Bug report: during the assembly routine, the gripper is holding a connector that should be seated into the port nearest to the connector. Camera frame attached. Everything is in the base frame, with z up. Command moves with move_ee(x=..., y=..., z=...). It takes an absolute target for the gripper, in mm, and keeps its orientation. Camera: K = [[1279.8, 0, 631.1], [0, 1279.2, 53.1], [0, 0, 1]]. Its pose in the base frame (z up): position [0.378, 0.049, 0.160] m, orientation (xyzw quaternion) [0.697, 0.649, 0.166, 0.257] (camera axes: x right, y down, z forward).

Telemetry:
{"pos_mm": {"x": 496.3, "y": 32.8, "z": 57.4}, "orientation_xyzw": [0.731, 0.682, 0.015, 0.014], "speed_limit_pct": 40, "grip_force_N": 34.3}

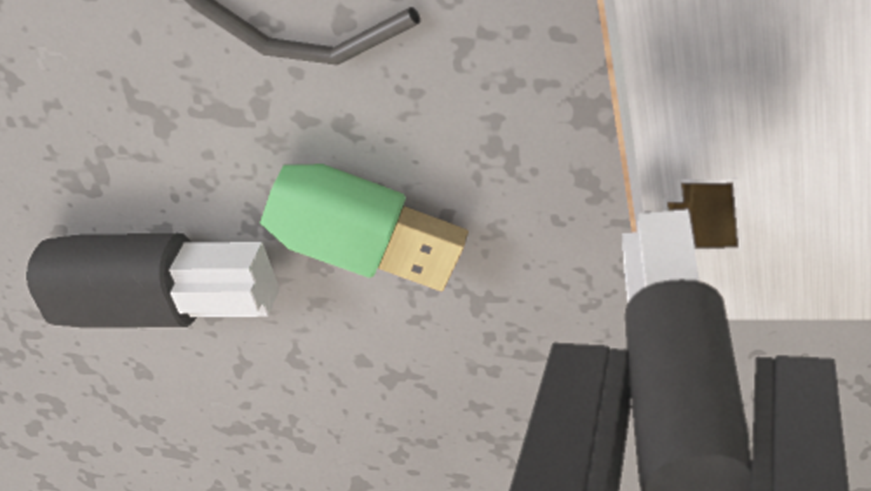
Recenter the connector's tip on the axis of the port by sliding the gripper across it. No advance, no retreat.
move_ee(x=496.1, y=38.8, z=57.4)
